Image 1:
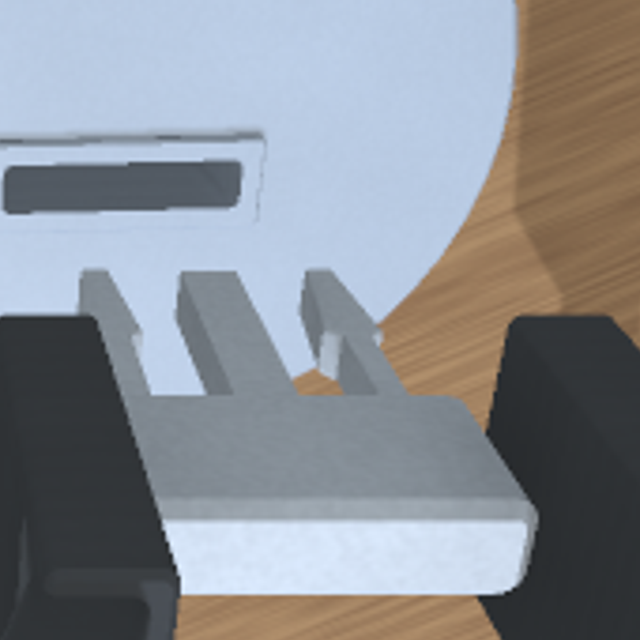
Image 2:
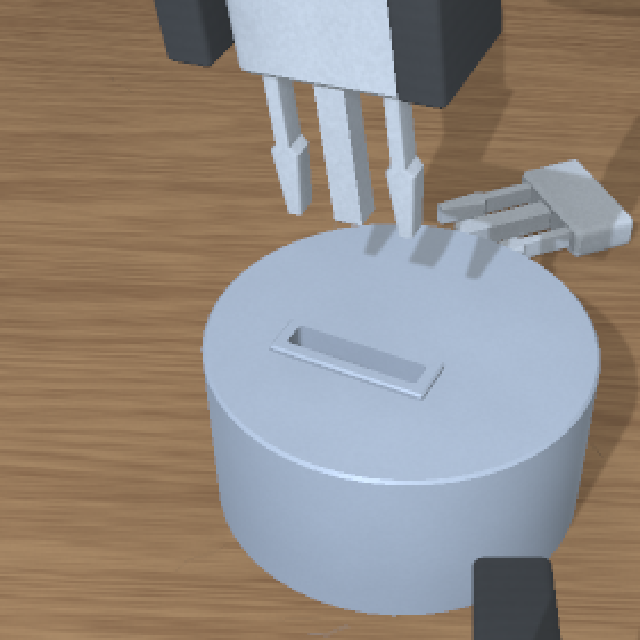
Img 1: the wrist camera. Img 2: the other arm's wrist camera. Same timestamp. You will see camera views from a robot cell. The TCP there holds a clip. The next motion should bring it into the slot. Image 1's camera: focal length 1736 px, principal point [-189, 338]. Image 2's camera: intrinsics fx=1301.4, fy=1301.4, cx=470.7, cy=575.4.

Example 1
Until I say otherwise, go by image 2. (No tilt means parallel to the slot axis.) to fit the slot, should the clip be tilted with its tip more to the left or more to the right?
left
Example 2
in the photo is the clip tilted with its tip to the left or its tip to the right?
right
